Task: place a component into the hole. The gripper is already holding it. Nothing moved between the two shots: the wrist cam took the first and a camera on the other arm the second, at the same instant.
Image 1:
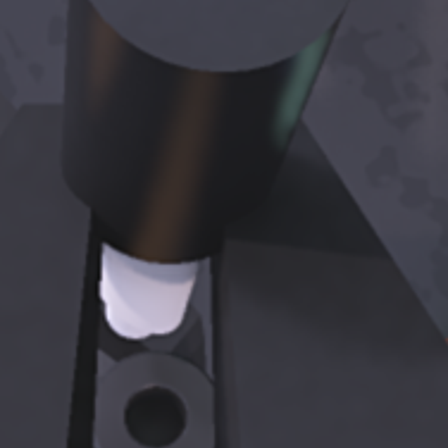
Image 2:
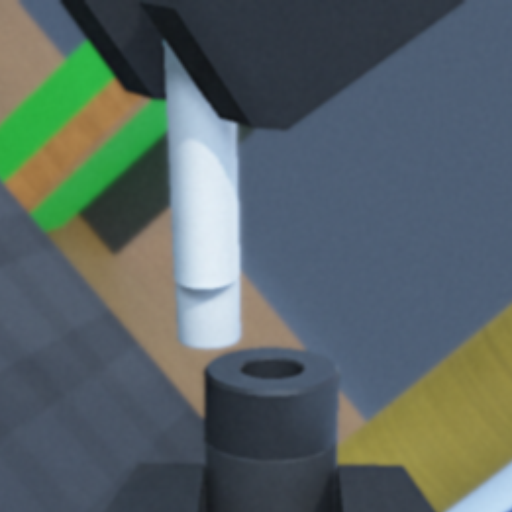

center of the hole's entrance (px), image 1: (156, 416)
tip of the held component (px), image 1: (134, 310)
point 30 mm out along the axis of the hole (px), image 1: (169, 340)
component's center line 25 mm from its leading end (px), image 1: (152, 230)
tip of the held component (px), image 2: (208, 339)
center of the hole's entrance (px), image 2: (271, 367)
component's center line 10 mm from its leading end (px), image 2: (205, 229)
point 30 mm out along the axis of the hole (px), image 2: (274, 43)
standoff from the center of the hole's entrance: 0.53 cm
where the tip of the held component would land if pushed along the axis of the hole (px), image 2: (209, 395)
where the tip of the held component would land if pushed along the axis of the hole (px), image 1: (133, 324)

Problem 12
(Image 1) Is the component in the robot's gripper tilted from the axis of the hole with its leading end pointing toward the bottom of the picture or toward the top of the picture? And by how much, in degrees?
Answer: 0°

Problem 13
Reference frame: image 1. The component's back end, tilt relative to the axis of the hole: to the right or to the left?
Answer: right

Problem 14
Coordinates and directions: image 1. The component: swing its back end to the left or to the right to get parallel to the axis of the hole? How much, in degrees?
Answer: 2° left

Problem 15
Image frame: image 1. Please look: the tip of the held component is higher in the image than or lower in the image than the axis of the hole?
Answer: higher

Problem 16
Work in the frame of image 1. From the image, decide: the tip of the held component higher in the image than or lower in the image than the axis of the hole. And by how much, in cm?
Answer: 0.91 cm higher
